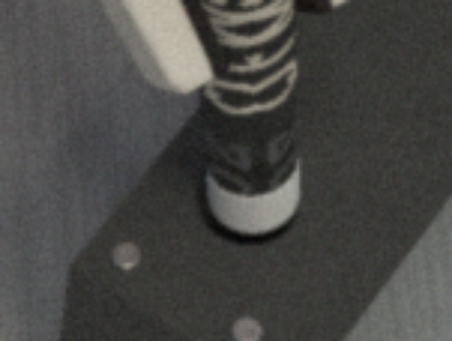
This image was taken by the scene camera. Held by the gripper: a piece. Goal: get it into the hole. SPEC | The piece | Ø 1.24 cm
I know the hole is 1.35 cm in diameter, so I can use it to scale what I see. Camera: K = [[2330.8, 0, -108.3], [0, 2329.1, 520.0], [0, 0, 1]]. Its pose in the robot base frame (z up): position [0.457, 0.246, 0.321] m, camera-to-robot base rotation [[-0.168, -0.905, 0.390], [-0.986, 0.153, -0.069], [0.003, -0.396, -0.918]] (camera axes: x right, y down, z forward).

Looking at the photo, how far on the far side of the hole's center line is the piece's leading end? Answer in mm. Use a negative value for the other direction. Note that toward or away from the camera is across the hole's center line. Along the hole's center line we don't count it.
-0.8

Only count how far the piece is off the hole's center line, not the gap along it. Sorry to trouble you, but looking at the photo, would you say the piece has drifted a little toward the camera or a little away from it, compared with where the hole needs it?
toward

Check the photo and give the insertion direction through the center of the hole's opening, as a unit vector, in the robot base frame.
[0.00, 0.00, -1.00]

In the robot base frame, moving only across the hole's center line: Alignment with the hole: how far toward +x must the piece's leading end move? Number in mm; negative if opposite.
1.1

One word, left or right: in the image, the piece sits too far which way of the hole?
right

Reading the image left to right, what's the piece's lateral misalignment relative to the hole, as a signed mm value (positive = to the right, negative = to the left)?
+0.8 mm

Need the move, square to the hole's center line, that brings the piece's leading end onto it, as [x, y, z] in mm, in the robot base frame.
[1.1, 0.4, 0.0]
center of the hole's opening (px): (247,199)
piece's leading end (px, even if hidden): (254,197)
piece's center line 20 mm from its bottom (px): (249,117)
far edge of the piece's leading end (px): (262,165)
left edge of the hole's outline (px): (200,187)
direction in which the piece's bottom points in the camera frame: [0.17, 0.39, 0.90]
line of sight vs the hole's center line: 32°
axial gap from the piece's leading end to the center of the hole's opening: 2.4 mm
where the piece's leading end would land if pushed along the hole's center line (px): (251,206)
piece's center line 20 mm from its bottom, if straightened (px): (276,116)
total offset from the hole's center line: 1.2 mm
